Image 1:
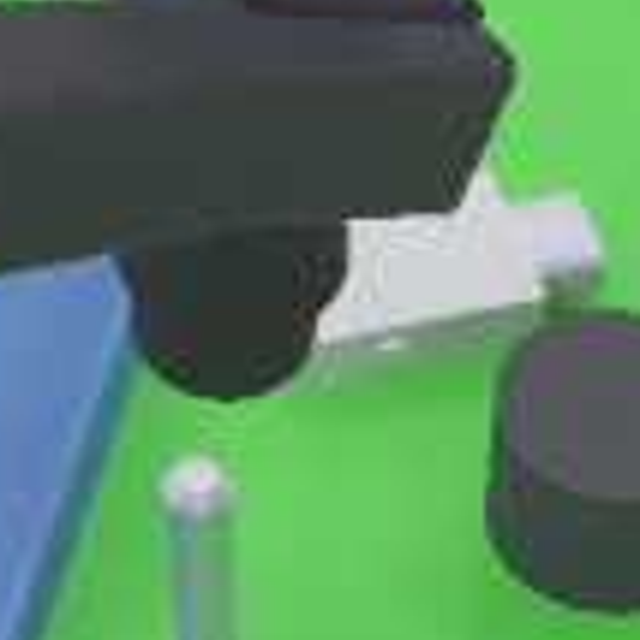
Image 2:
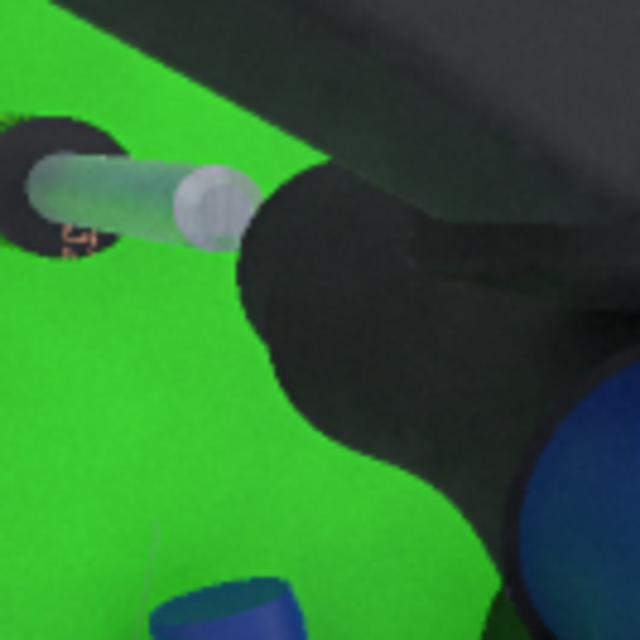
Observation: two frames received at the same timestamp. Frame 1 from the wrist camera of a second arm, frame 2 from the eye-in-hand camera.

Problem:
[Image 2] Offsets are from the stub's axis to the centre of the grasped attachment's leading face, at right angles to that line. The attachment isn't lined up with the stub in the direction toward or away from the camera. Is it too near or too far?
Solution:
Too far

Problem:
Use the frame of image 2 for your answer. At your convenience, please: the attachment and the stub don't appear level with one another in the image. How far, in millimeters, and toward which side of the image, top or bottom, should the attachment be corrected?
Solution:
Toward the top, 2.9 mm

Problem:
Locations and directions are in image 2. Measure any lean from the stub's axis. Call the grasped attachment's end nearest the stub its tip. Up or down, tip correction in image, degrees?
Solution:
Down 11°
